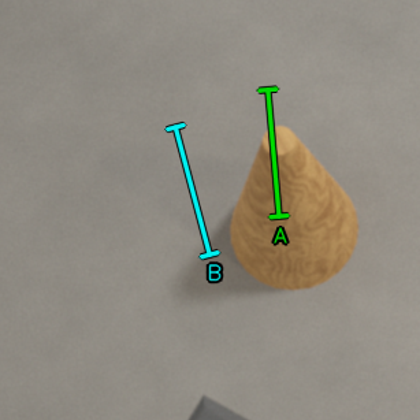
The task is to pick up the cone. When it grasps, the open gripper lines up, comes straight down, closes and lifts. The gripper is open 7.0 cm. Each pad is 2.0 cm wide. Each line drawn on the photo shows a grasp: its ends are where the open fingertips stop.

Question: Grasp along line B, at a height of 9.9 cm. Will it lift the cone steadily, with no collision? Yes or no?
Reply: No
